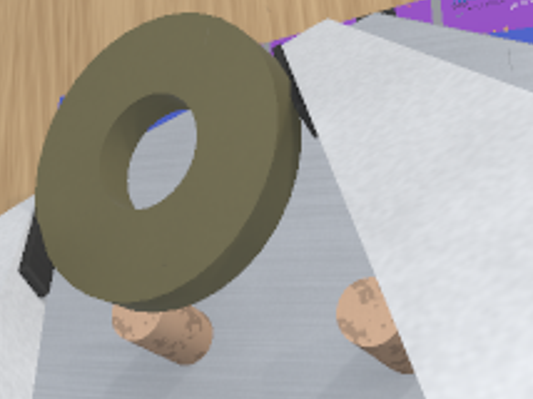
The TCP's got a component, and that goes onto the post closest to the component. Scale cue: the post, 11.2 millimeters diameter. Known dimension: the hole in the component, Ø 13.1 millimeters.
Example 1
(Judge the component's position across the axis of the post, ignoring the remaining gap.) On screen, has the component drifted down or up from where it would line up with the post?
Down
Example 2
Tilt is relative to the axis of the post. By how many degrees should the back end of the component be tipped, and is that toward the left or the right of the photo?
6°, toward the right.
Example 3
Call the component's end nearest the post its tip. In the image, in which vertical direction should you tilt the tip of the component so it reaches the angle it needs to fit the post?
Down
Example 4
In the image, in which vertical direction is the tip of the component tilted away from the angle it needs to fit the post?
Up
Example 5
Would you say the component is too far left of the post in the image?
No
